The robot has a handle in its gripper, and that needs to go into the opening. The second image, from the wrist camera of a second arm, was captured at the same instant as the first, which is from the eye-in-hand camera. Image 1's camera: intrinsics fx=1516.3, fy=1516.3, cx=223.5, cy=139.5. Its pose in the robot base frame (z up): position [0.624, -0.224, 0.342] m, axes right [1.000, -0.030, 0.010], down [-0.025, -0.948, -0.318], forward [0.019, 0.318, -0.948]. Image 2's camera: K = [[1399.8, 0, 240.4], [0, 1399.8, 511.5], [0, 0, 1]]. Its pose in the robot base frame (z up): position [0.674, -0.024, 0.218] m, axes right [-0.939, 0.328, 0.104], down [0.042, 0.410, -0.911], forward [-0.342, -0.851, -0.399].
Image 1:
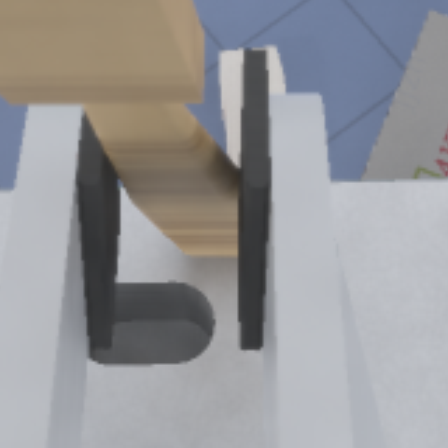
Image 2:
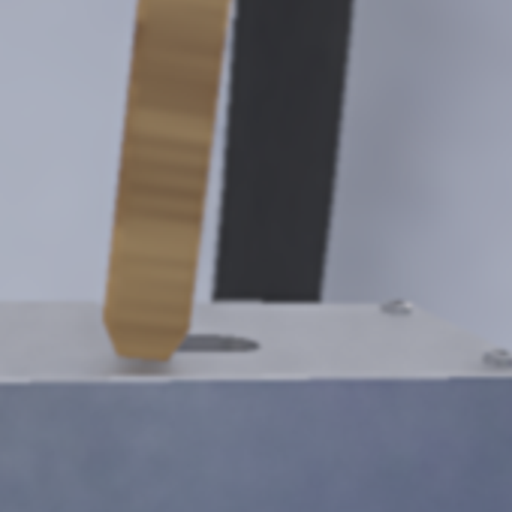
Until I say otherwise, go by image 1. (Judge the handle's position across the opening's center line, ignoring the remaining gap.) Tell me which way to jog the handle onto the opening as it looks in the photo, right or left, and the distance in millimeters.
Left, 10 millimeters

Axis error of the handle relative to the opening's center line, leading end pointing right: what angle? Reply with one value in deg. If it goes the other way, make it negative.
+5

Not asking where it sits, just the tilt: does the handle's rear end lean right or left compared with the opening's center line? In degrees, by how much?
left, 5°

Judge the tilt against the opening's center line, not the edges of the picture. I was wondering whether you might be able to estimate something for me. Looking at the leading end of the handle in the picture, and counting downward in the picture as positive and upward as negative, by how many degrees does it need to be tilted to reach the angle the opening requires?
+4°

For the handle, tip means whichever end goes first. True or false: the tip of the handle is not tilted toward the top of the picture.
False

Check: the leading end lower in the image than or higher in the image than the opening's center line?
higher

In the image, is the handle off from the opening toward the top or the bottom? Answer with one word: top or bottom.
top

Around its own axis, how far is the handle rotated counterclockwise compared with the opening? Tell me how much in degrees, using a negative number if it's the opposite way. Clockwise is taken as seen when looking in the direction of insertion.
-2
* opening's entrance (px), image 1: (143, 323)
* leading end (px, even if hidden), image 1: (225, 243)
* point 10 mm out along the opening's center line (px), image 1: (140, 312)
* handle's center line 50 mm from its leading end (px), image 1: (185, 184)
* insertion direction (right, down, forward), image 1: [-0.01, 0.24, 0.97]
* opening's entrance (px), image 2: (197, 343)
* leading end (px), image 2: (142, 357)
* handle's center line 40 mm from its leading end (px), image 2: (183, 8)
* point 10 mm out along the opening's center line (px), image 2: (202, 265)
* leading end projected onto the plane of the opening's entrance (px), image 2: (142, 361)
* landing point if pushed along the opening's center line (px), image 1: (225, 244)

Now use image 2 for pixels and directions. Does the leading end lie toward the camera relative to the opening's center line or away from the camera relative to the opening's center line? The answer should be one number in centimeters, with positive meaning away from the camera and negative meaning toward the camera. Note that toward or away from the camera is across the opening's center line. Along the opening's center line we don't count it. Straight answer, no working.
-1.2
